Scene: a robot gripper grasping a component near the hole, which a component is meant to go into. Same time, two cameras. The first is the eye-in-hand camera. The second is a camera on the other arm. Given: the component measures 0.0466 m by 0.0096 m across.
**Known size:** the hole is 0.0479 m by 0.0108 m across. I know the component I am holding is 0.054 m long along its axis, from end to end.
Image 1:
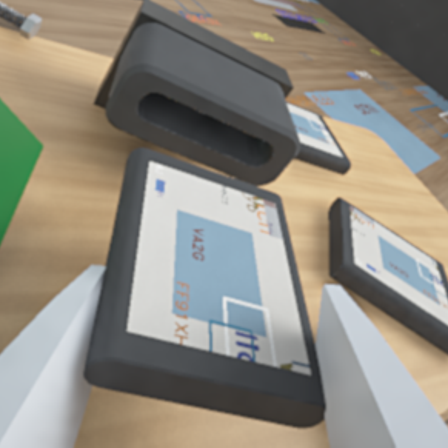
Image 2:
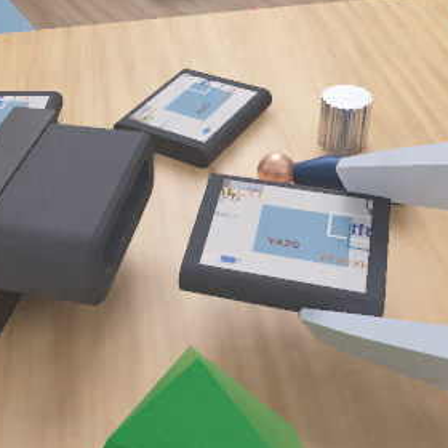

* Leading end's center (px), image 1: (206, 182)
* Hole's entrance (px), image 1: (207, 131)
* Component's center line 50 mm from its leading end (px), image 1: (212, 371)
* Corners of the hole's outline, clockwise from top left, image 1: (147, 88), (278, 147), (261, 170), (132, 115)
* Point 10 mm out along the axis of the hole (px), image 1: (209, 151)
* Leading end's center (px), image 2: (196, 227)
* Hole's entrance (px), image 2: (128, 212)
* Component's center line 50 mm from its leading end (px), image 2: (369, 256)
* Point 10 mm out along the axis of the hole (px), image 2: (159, 216)
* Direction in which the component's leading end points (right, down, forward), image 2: [-0.94, -0.14, 0.31]
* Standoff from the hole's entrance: 21.5 mm
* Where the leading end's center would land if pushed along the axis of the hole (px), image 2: (128, 218)
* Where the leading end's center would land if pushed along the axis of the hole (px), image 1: (204, 137)

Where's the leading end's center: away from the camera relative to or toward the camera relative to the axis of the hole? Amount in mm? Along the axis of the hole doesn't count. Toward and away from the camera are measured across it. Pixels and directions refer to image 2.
Away, 1.6 mm

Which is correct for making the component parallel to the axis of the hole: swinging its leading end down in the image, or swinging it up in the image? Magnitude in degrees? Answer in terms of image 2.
Down, 1 deg

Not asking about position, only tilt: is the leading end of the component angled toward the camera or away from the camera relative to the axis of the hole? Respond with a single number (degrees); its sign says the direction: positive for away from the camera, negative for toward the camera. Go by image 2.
-1

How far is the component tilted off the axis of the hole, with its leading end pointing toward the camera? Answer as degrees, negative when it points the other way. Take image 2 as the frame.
1

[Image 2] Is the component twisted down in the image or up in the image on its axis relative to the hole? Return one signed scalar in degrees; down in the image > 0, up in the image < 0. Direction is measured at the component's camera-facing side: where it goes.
4

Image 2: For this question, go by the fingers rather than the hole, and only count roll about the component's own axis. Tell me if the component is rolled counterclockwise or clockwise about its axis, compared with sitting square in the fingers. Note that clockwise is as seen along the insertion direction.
Clockwise

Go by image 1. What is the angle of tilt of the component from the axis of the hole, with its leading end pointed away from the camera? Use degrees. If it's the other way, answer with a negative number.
-1

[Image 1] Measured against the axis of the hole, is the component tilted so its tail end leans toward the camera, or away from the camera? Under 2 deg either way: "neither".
neither
